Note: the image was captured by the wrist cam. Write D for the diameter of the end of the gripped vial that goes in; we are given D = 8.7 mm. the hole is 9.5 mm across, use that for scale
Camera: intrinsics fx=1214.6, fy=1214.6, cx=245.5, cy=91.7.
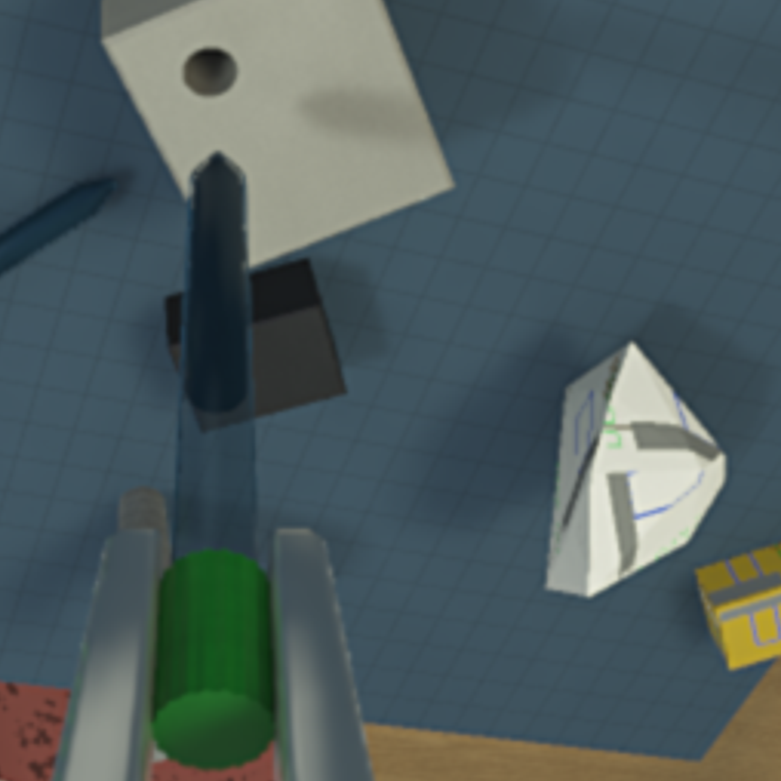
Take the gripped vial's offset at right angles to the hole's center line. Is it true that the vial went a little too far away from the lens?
Yes

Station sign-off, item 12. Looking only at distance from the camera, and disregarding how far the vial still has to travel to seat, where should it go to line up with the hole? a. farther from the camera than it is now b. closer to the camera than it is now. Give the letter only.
b

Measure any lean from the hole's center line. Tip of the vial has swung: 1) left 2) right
2
